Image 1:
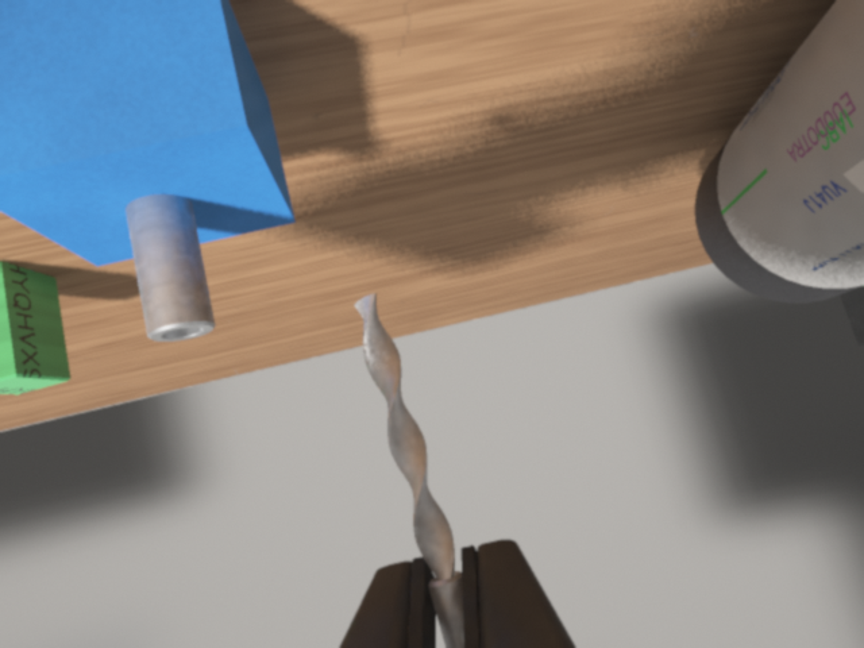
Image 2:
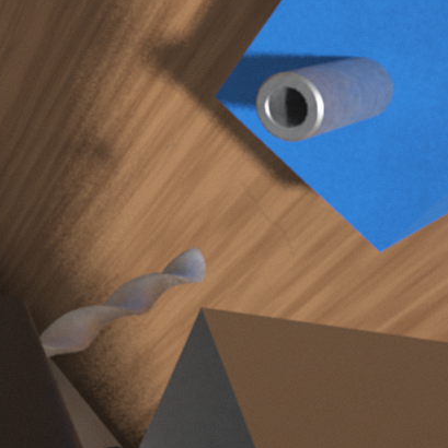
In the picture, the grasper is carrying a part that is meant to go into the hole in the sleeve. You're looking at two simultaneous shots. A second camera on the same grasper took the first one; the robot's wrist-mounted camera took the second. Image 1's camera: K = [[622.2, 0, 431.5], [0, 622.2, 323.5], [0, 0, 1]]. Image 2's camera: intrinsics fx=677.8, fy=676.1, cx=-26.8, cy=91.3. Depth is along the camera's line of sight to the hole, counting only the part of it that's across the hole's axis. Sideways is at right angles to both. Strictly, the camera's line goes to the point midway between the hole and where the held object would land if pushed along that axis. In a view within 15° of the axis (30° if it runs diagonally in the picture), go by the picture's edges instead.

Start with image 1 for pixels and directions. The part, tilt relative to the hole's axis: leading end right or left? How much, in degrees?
2° left

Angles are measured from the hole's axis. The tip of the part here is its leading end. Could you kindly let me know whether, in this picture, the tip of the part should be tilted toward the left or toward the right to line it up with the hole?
The tip should be tilted toward the right.

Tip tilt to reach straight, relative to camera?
3° toward the camera.

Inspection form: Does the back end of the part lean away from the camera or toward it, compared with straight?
The back end leans 3° toward the camera.

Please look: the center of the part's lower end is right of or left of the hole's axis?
right

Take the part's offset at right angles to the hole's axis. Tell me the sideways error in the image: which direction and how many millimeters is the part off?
Right, 25.6 mm

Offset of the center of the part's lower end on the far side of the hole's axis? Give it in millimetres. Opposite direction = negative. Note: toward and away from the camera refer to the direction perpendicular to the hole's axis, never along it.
-9.2
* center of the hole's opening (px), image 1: (182, 333)
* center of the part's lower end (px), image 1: (365, 299)
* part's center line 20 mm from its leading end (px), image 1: (405, 439)
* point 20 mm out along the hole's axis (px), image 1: (208, 471)
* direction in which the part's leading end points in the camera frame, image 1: [-0.29, -0.93, 0.21]
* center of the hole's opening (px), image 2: (286, 107)
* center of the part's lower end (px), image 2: (199, 262)
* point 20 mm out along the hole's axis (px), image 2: (190, 133)
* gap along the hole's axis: 2.5 mm
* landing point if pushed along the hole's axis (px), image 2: (209, 258)
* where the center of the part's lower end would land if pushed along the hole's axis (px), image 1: (361, 282)
